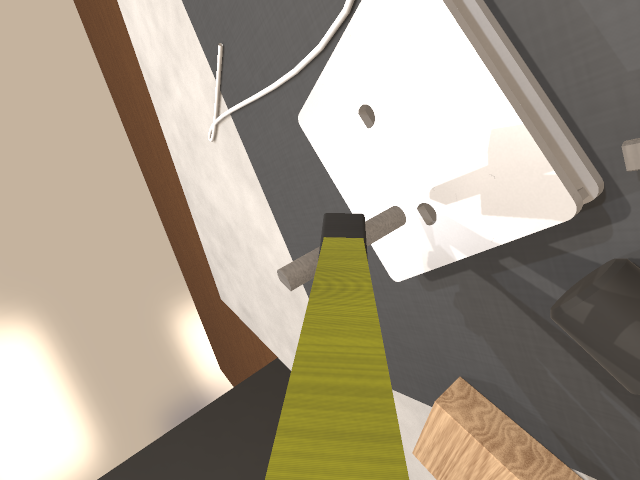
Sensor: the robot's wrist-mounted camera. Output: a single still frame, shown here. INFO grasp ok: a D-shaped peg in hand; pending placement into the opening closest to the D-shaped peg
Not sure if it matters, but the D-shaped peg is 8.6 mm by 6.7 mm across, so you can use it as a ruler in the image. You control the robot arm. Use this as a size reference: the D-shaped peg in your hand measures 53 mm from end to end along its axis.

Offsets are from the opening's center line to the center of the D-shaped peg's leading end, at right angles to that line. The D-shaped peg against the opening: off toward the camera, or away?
away
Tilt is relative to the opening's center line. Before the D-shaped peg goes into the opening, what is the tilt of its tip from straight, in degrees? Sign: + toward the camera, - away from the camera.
+5°
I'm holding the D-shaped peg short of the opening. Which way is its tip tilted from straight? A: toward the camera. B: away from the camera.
A
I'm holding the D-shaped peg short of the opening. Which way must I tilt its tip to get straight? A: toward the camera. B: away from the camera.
B
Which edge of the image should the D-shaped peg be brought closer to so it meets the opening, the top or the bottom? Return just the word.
bottom
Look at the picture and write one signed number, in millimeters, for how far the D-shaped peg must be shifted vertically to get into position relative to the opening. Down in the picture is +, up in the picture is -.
+5.1 mm
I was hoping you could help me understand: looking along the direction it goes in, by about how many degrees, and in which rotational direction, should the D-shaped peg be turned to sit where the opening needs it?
43° clockwise
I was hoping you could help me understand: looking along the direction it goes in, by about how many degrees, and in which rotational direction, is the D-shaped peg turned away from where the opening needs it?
43° counterclockwise
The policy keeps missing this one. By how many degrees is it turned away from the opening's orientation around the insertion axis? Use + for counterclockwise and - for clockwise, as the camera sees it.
43°
